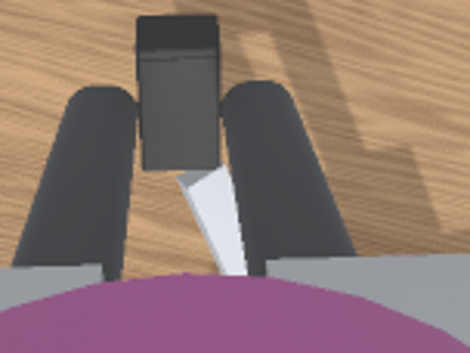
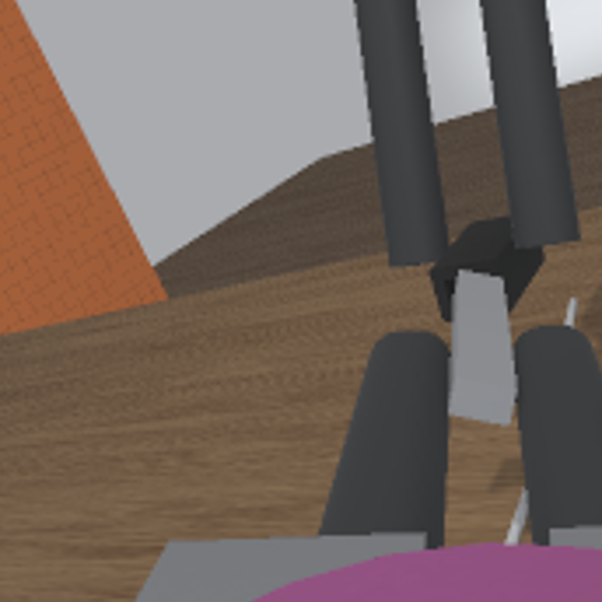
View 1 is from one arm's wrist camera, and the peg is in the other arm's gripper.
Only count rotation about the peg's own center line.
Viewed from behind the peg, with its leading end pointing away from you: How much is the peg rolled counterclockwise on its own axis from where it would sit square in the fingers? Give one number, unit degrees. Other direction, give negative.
-13.3
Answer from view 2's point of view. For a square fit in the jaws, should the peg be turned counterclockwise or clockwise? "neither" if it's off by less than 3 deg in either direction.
Counterclockwise
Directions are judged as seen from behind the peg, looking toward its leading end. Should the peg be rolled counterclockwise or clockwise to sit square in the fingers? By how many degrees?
13.3 deg counterclockwise
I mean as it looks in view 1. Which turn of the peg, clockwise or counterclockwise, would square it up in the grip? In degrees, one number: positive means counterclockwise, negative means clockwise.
-13.3
